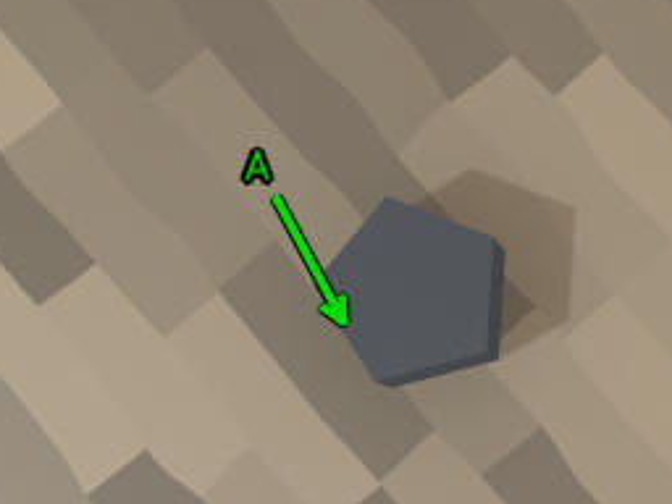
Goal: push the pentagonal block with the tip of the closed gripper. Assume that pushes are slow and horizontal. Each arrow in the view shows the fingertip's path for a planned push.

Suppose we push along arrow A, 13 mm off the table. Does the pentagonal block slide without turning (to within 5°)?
No
